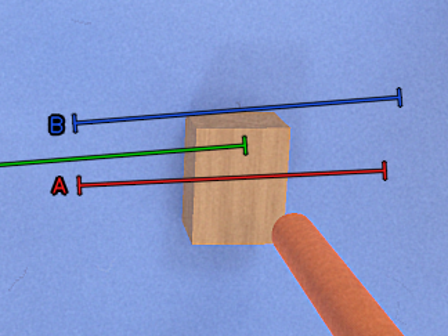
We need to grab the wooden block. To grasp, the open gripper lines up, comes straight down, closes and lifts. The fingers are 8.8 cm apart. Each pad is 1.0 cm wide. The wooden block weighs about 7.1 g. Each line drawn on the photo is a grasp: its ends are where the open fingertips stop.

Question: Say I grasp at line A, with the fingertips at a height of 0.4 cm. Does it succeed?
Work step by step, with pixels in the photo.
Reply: Open fingertips: [79, 185] and [384, 170]
Way in: clear.
The fingers overlap it by 0.9 cm from their tips.
Width at the pads: 2.4 cm
Once gripped, the pads press on it head-on.
Weight: about 7.1 g
Center of mass: [233, 177], 0.2 cm horizontally from the middle of where it's gripped
The pads can hold that.
Answer: Yes
